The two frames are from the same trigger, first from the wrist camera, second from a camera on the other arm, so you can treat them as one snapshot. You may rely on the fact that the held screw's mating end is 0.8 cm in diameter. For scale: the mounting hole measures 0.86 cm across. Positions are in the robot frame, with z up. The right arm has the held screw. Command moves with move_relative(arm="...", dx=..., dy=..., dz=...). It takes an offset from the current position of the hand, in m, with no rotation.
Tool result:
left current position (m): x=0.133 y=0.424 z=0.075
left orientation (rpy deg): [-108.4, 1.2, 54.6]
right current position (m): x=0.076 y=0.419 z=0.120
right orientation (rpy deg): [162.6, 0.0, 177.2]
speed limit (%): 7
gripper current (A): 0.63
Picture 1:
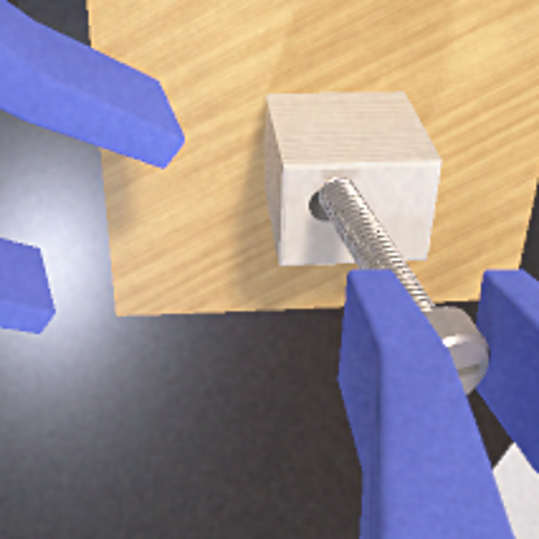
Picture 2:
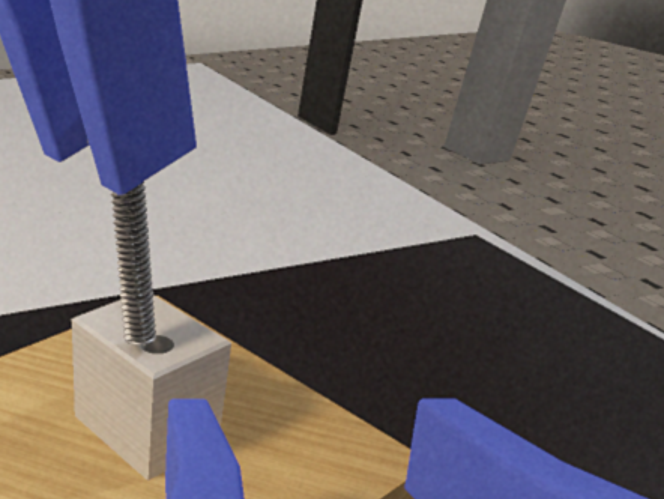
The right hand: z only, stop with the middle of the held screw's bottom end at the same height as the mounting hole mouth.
move_relative(arm="right", dx=0.000, dy=0.000, dz=-0.003)

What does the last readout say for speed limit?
7%
